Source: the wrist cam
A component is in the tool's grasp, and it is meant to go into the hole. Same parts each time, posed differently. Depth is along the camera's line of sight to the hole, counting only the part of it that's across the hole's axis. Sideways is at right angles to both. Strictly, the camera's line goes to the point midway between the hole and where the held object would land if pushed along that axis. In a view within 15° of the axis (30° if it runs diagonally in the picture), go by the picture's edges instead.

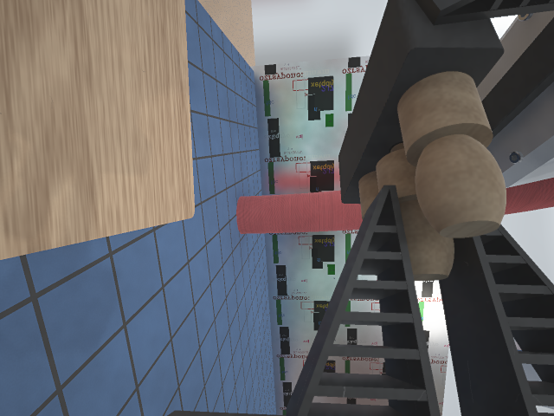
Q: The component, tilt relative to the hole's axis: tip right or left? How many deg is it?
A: 0°
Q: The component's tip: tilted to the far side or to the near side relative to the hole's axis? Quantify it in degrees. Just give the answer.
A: 0°
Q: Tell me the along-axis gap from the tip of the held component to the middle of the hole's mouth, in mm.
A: 0.2

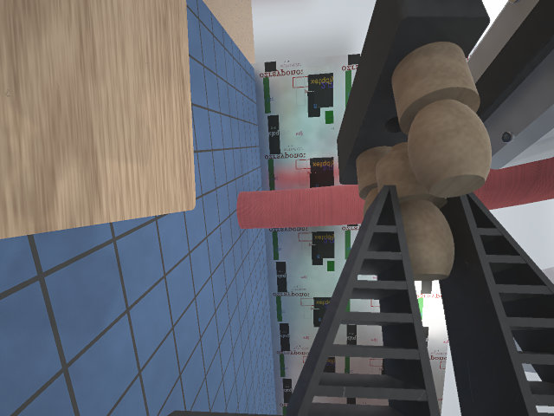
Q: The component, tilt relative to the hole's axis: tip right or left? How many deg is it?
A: 0°
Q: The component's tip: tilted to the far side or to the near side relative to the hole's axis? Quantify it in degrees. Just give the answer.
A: 0°
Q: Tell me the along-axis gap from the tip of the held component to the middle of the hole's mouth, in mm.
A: 10.3

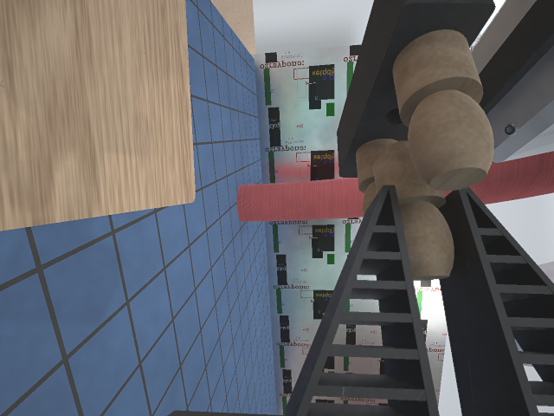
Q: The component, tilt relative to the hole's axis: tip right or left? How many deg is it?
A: 2° left
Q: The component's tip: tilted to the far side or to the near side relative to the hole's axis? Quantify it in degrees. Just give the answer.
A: 3° to the near side
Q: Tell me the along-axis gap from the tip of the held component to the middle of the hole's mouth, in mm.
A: 11.6

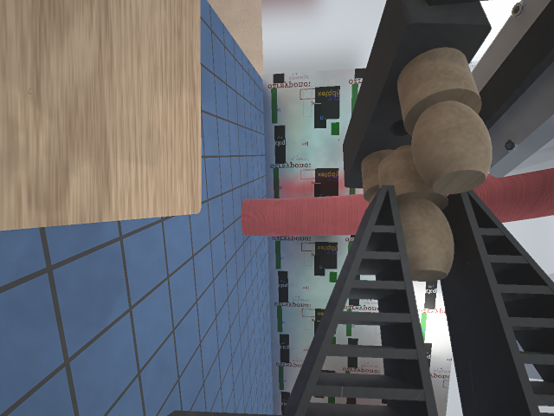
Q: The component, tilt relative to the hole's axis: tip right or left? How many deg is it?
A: 1° right
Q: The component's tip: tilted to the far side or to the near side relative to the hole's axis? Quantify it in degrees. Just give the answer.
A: 3° to the far side
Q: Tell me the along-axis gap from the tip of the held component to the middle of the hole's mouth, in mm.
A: 11.9

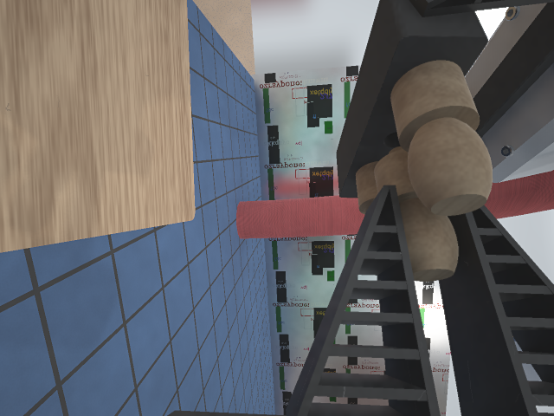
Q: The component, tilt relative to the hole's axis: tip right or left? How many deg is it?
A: 2° left
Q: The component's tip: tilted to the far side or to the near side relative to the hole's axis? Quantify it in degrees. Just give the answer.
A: 4° to the far side
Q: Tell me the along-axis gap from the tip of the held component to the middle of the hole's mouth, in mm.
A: 5.7

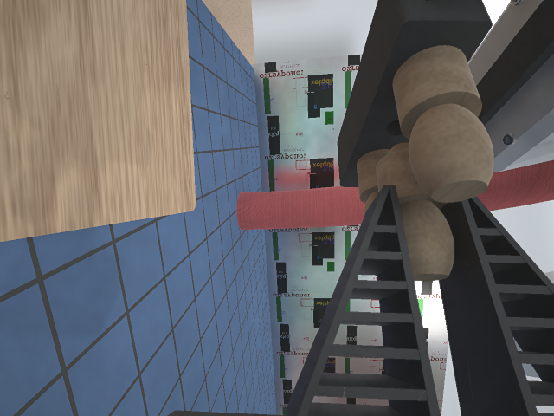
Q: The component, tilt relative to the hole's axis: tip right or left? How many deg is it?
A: 0°
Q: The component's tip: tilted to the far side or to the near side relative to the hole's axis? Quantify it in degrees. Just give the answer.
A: 0°
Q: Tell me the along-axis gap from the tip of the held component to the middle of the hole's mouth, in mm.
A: 9.0
